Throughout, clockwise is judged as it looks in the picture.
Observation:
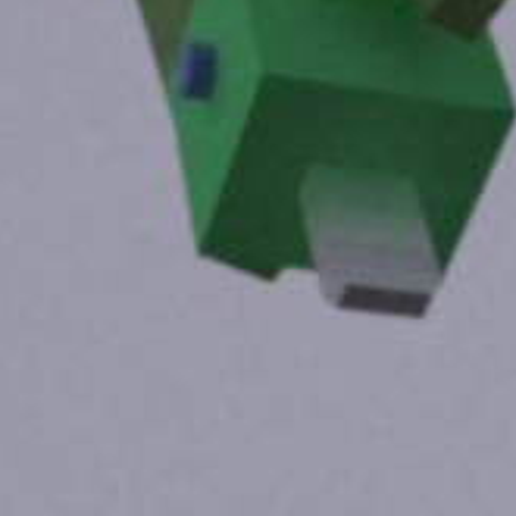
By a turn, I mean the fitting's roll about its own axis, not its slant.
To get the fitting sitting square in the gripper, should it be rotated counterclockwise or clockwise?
Clockwise
